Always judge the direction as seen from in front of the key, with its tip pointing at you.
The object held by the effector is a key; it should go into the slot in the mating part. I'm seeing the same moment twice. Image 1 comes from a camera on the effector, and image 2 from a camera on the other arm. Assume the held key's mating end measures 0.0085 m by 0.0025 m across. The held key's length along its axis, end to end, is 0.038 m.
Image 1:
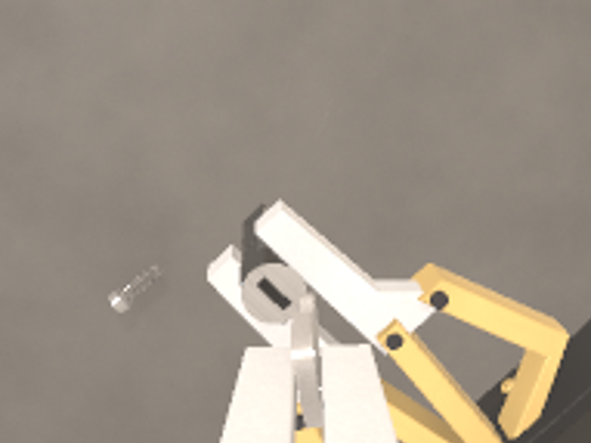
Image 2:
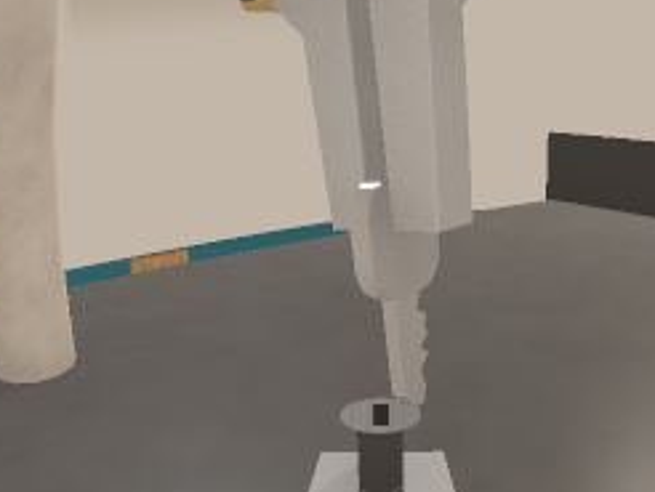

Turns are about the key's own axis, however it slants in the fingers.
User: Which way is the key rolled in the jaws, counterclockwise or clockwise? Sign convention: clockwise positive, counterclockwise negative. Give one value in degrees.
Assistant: 7
